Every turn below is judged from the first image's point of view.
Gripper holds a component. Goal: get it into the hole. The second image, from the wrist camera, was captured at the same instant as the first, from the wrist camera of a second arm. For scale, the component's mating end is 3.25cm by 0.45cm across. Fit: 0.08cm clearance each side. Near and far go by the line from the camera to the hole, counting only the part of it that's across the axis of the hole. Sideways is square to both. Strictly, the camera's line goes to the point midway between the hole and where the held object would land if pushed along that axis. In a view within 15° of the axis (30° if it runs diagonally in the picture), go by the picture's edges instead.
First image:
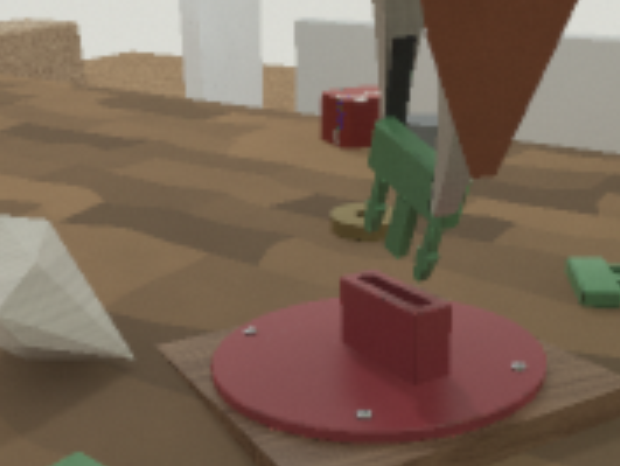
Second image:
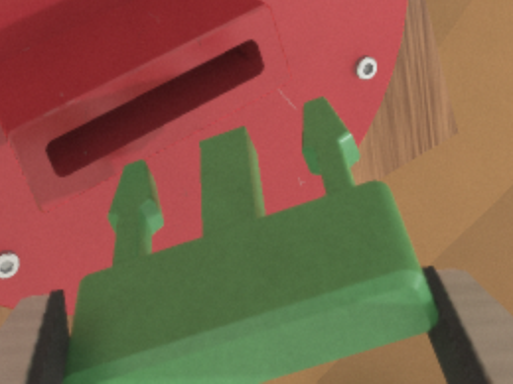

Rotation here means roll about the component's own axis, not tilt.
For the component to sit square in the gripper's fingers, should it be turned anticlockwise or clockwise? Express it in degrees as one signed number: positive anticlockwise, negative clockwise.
-17
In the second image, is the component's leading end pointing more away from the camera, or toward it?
away
